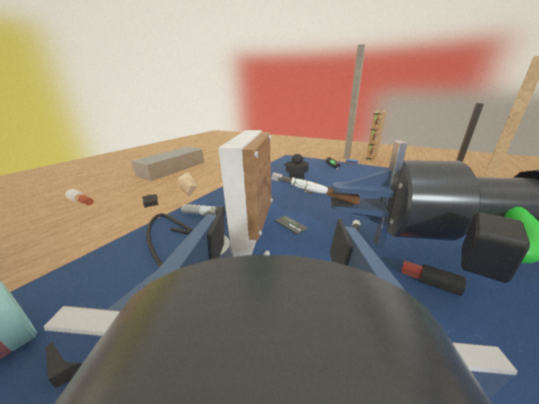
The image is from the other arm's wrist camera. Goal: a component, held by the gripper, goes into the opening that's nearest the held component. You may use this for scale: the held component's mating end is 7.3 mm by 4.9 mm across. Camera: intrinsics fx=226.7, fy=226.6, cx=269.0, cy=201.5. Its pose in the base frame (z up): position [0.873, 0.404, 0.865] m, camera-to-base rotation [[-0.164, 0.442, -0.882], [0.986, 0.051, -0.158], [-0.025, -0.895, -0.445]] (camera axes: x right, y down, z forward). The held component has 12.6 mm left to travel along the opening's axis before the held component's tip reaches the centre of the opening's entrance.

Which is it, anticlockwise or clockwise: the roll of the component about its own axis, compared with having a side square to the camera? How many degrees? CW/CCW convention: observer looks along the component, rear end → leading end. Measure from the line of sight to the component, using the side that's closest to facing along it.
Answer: Unclear from this view: probably between 20° clockwise and 41° anticlockwise. I'd look again from closer, or from another side.

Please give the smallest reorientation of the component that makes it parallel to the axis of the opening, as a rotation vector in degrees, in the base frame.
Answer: [14, 0, 0]

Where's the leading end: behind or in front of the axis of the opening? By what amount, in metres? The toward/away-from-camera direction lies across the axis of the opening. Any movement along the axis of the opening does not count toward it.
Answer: Unclear from this view: somewhere between 0.0160 m in front and 0.0050 m behind. I'd look again from closer, or from another side.

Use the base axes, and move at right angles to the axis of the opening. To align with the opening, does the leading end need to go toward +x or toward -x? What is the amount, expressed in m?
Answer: Unclear from this view: somewhere between 0.0070 m -x and 0.0050 m +x. A closer look or another angle would help.

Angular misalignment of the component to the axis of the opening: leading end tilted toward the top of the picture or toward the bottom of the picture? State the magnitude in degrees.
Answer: Up, 14°

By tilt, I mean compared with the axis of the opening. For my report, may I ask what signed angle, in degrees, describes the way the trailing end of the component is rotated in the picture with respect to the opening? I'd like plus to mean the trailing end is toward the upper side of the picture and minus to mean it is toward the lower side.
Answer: -14°

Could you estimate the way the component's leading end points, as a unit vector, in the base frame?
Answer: [0.00, -0.97, 0.25]

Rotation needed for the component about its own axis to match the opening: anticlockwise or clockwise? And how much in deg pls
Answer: Unclear from this view: somewhere between 23° clockwise and 38° anticlockwise. I'd look again from closer, or from another side.

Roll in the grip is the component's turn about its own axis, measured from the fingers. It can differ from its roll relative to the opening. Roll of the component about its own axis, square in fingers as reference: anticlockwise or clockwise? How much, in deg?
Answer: Hard to tell from this view: probably between 9° clockwise and 52° anticlockwise. I'd look again from closer, or from another side.

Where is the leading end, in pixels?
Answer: [272, 175]

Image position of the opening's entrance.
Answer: [260, 172]

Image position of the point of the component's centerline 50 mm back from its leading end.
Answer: [322, 189]

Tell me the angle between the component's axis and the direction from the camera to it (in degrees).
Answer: 87°

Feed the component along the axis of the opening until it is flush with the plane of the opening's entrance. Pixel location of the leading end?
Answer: [259, 175]

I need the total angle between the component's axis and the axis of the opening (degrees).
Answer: 14°
